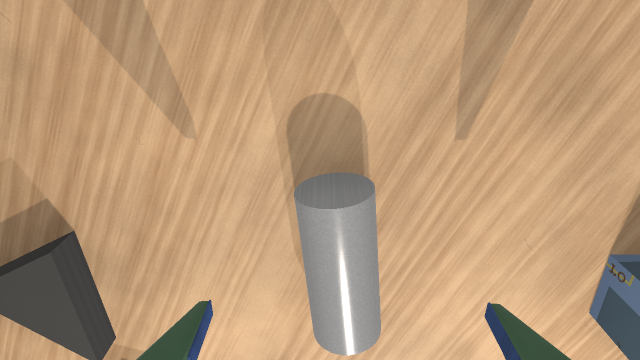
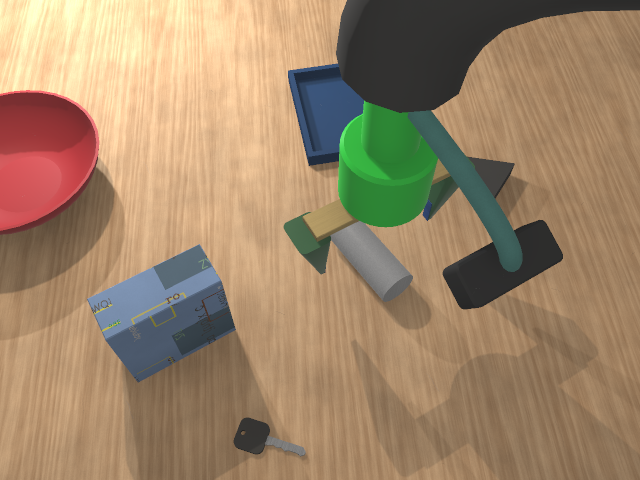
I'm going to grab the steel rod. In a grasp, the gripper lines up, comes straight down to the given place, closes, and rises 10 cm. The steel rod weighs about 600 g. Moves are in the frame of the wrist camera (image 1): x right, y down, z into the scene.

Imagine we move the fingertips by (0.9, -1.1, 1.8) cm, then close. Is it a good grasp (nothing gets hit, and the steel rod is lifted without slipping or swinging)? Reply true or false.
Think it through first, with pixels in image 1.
Open fingertips: (245, 268) and (489, 270)
Their height above the table: 3.1 cm
Way in: clear.
The fingers overlap it by 0.4 cm from their tips.
They meet a corner or a slope.
That's too steep for friction to hold.
Answer: false

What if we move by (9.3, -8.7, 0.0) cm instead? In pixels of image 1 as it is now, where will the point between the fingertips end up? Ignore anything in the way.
(589, 84)

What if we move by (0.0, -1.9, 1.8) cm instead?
(345, 251)
